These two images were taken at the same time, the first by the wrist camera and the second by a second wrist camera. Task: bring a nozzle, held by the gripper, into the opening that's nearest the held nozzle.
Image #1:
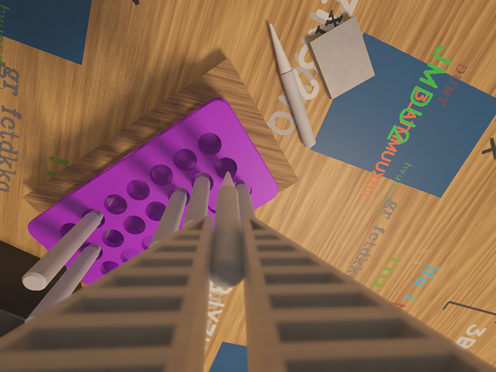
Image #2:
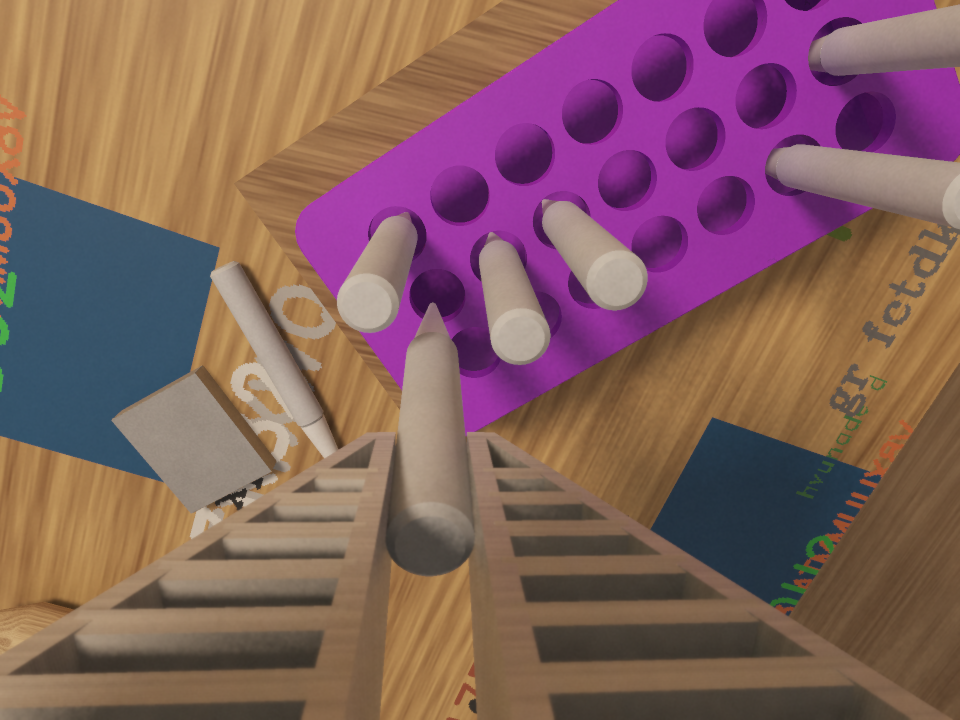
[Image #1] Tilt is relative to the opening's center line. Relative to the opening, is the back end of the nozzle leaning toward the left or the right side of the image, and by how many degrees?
Toward the left side, 2 degrees
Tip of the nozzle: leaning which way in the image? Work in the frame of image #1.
Right
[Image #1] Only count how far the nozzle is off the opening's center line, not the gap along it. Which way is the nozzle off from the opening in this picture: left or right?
right
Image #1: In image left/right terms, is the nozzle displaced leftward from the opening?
No
